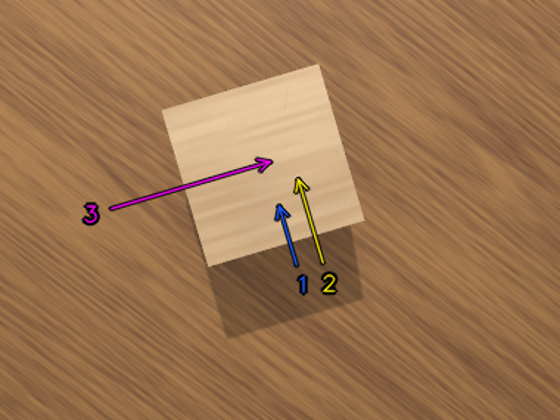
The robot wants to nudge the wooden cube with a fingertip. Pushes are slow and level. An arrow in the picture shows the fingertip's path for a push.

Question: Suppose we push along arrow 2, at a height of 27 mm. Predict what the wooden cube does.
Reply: It slides, and turns counterclockwise by about 10° (seen from above).

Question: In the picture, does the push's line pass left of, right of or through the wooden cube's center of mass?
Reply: Right of it

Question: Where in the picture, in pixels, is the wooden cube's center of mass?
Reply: [264, 161]

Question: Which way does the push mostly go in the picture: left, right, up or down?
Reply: up
